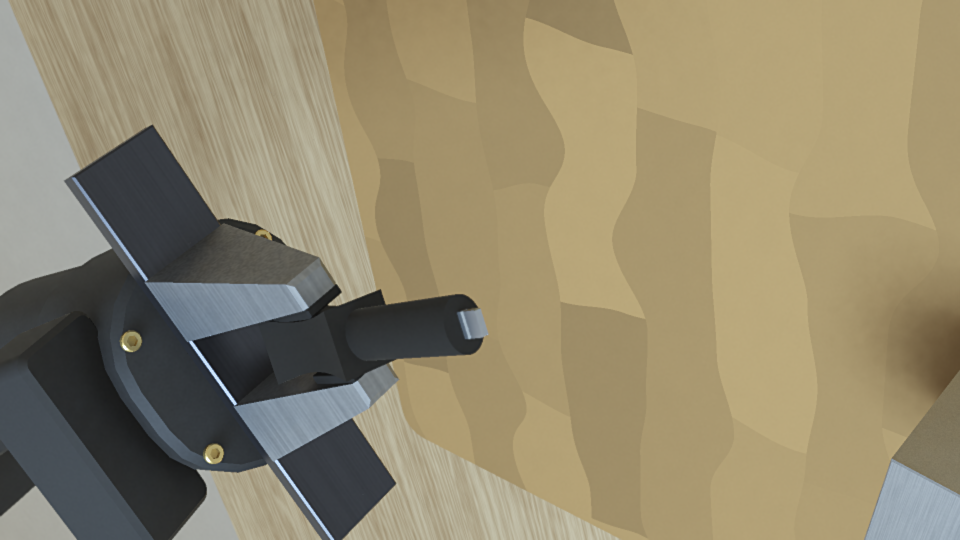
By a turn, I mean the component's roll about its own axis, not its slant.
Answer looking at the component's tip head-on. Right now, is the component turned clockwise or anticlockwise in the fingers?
Clockwise

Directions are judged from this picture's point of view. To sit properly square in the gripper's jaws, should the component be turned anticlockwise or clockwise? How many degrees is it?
17° anticlockwise
